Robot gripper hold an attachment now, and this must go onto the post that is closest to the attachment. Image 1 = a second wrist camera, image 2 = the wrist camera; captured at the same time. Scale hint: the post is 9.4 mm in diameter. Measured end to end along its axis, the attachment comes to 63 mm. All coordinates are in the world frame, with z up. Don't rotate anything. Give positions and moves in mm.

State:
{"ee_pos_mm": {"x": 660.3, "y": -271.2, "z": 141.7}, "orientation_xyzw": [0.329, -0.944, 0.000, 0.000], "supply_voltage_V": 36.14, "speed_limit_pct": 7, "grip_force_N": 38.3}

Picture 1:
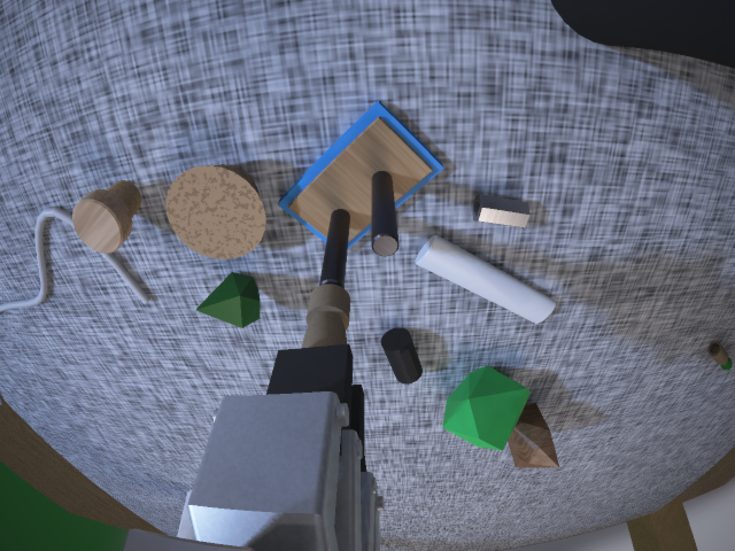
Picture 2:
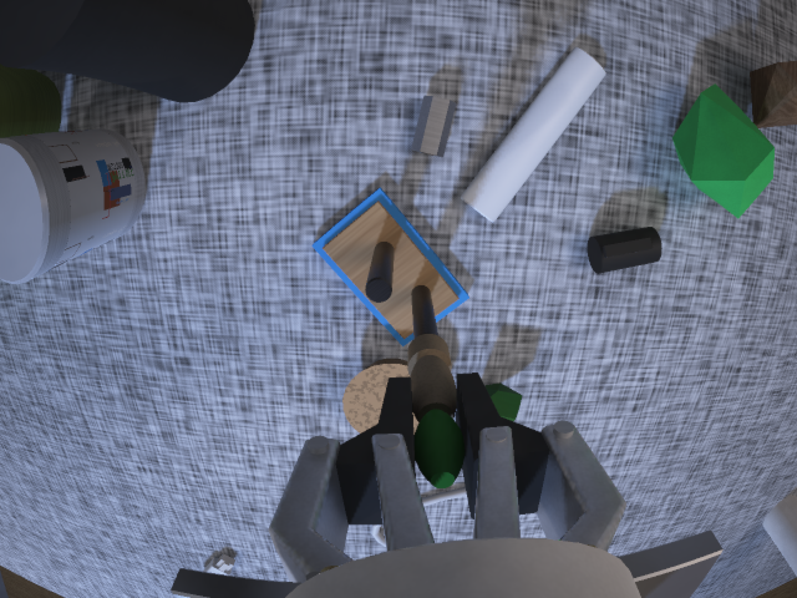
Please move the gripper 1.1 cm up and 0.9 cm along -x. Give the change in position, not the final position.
{"x": -9.0, "y": 0.0, "z": 11.0}
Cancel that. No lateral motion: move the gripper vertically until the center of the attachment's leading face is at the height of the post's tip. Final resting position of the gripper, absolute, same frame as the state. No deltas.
{"x": 660.3, "y": -271.2, "z": 136.8}
